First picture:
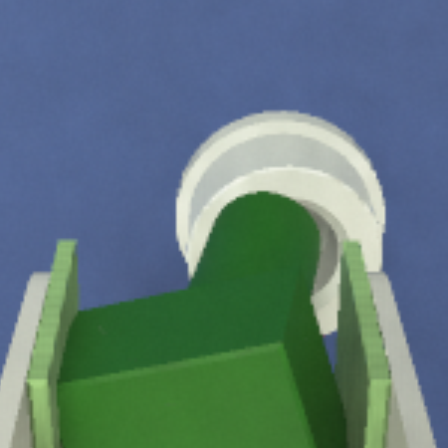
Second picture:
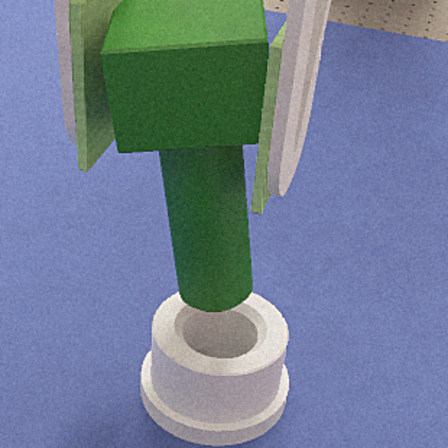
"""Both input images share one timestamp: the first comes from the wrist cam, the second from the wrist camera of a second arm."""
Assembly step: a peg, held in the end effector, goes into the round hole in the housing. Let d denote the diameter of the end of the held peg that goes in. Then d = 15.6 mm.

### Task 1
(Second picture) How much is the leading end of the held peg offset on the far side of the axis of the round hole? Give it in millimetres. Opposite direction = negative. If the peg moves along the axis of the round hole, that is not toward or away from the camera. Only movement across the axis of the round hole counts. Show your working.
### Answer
The second picture: leading end at (216, 295), round hole at (220, 326)
The first picture: leading end at (267, 237), round hole at (285, 259)
Let g be the gap along the axis, d the offset away from the second picture's camera, and s the offset to the right in the second picture
s ≈ -1.6 mm
In the second picture it looks 6.5 mm out along the axis: 0.75 g + 0.66 d = 6.5
In the first picture it looks -3.4 mm out along the axis: 0.43 g - 0.9 d - 0.09 s = -3.4
Solving: g = 3.7 mm, d = 5.7 mm
So: 5.7
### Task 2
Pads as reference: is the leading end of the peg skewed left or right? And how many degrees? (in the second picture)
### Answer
10 deg right
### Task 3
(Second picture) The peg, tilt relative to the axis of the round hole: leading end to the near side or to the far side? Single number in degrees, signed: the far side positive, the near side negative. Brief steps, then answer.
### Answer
If it were straight, the peg would be seen about 51° from end-on
It's seen about 53° from end-on
Its back end leans 53 - 51 = 2° to the far side, so its leading end points to the near side
So: -2
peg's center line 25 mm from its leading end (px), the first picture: (241, 321)
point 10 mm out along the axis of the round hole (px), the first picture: (289, 289)
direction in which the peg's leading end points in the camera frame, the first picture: [0.17, -0.46, 0.87]
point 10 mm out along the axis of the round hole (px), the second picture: (225, 289)
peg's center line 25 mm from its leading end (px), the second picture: (205, 191)
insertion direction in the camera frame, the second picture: [-0.10, 0.75, 0.66]
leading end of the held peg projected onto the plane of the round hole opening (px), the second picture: (215, 308)
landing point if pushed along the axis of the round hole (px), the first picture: (266, 226)
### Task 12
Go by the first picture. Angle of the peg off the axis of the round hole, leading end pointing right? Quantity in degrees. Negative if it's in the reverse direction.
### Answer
10
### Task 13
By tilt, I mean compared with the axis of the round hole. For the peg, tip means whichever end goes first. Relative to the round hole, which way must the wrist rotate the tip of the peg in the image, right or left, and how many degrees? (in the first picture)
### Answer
Left, 10 degrees
